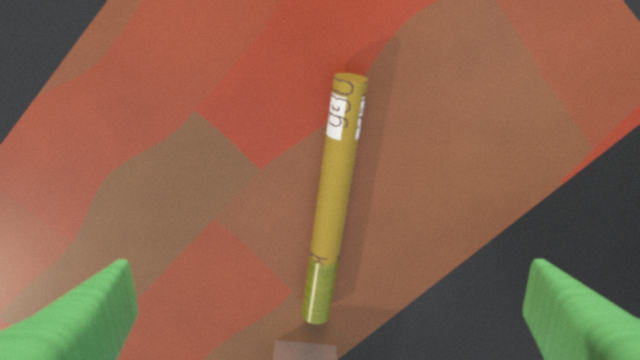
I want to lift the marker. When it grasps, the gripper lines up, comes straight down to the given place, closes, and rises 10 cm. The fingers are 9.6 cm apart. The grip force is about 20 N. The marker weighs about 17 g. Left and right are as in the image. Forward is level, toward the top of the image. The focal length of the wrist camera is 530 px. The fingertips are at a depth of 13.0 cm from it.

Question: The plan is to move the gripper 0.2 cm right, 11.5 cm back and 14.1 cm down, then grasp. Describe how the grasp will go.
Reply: It's held firmly, and lifts cleanly.

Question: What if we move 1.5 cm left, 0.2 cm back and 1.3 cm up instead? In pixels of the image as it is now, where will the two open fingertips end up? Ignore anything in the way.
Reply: (52, 330) and (478, 331)

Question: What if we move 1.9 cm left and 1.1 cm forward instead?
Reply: (48, 247) and (454, 246)

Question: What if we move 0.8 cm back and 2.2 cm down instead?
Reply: (163, 262) and (495, 261)

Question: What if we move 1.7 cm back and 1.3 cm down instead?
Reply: (158, 308) and (500, 308)

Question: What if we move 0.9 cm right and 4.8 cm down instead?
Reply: (211, 198) and (505, 197)
